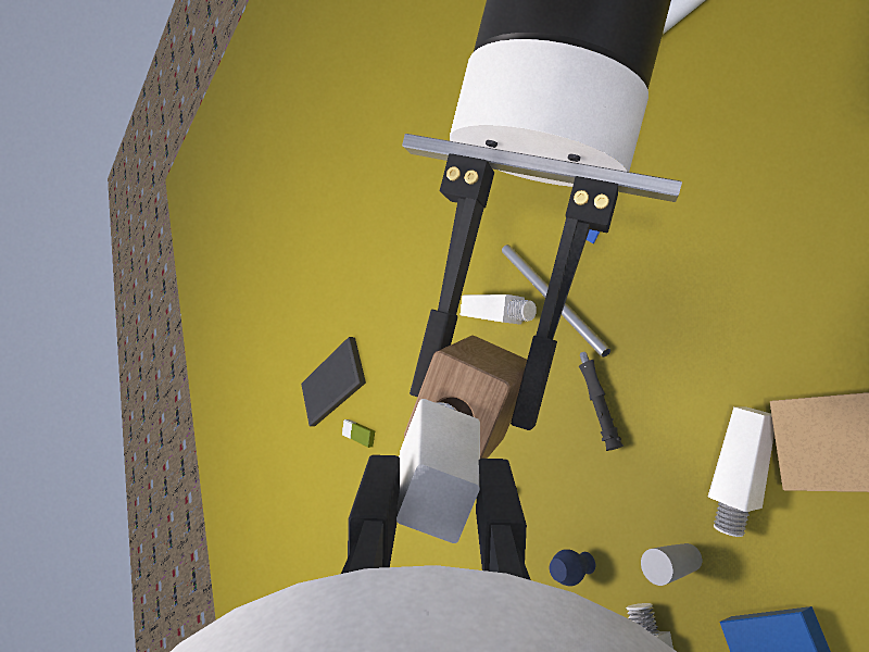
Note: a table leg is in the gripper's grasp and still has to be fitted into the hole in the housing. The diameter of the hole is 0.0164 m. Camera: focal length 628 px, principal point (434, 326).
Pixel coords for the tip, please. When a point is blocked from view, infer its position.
(440, 423)
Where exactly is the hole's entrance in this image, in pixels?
(452, 418)
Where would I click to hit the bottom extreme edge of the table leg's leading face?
(440, 442)
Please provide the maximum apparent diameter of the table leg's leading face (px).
41
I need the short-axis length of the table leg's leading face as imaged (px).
39
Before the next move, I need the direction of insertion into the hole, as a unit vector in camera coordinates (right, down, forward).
[0.35, -0.12, 0.93]
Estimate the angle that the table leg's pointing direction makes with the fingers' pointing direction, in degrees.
0
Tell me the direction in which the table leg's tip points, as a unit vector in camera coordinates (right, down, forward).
[0.02, -0.15, 0.99]
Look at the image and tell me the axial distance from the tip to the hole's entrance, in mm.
21.8
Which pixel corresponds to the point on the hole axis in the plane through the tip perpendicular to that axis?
(433, 434)
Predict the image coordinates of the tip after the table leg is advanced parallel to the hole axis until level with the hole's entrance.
(459, 408)
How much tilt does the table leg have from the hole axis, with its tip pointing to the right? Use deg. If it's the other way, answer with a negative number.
-19
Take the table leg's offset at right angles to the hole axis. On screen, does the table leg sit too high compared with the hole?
Yes
